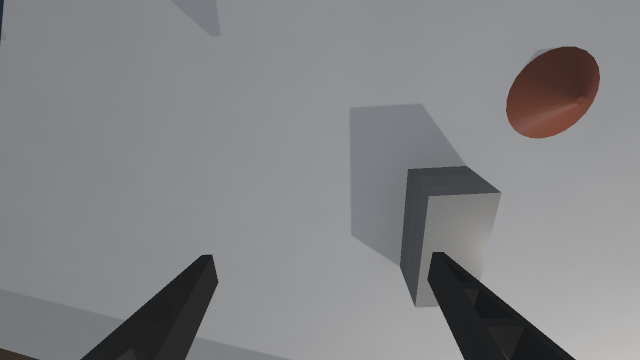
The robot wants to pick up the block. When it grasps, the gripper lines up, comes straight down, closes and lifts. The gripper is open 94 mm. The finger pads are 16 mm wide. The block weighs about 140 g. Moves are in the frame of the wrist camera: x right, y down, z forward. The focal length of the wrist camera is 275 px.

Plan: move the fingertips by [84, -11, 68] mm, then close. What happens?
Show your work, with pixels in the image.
Open fingertips: [375, 221] and [512, 219]
Their height above the table: 22 mm
Way in: clear.
The fingers overlap it by 19 mm from their tips.
Width at the pads: 42 mm
Once gripped, the pads press on it head-on.
Weight: about 140 g
Center of mass: [440, 236], 15 mm horizontally from the middle of where it's gripped
The pads can hold that.
Answer: It's held firmly, and lifts cleanly.

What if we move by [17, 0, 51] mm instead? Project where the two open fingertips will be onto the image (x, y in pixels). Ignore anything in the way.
[273, 242] and [424, 240]

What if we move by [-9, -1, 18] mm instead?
[211, 255] and [397, 253]
